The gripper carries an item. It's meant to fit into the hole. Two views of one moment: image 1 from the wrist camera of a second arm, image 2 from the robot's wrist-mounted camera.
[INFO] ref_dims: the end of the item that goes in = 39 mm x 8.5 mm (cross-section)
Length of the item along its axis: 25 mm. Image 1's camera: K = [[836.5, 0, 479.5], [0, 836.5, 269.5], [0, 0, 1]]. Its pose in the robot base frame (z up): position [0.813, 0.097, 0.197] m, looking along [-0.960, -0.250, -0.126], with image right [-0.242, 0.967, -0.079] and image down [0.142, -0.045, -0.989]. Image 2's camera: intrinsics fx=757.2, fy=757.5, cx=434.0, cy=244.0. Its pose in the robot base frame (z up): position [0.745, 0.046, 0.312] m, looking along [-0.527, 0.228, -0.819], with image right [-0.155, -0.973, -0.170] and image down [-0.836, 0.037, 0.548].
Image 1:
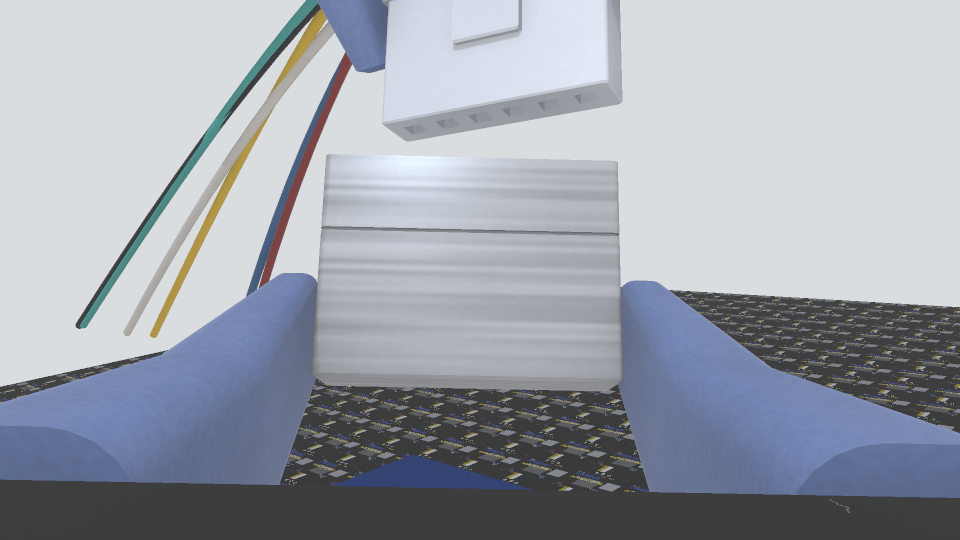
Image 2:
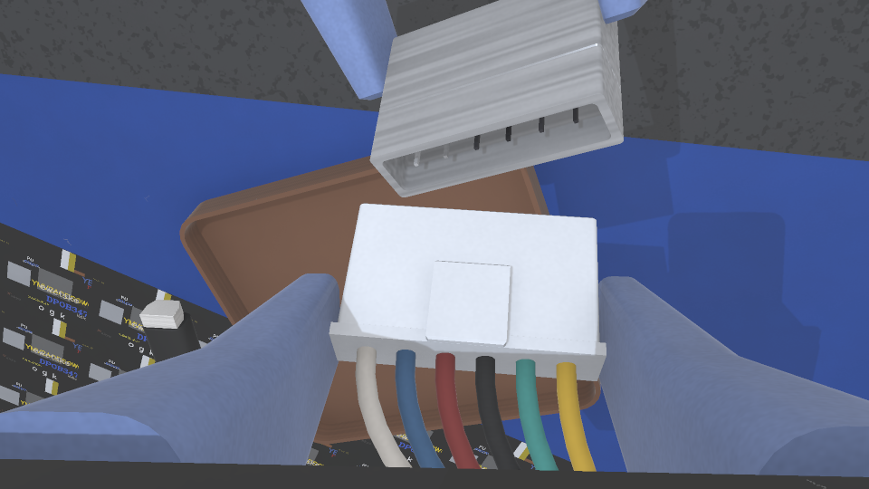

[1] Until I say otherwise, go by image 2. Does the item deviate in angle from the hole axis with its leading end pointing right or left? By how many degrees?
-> 0 degrees

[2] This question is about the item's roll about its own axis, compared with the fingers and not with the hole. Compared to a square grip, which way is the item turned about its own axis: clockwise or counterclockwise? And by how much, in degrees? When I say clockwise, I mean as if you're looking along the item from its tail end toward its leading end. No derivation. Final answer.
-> 0 degrees

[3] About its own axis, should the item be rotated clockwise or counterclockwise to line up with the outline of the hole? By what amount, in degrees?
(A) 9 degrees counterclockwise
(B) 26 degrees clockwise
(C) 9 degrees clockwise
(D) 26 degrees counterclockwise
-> D

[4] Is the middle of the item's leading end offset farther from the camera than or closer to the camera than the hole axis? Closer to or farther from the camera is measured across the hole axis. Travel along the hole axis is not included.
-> farther

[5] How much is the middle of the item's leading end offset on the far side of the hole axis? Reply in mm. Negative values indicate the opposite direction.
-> 5.6

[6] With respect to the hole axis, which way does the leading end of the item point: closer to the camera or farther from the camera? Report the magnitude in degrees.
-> 0 degrees

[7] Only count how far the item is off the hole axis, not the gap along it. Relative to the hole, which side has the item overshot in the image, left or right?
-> Left
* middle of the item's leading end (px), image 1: (498, 114)
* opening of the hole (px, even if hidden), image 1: (471, 172)
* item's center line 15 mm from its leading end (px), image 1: (499, 30)
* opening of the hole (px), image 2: (491, 151)
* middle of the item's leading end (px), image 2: (476, 224)
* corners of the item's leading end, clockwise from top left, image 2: (359, 201), (597, 217), (589, 246), (364, 231)
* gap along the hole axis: 11.6 mm
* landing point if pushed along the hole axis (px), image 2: (481, 171)
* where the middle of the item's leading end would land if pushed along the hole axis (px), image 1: (497, 182)

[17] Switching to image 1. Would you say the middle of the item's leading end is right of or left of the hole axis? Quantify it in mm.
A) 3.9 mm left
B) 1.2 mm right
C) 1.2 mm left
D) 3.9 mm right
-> D

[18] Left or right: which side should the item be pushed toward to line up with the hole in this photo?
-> left
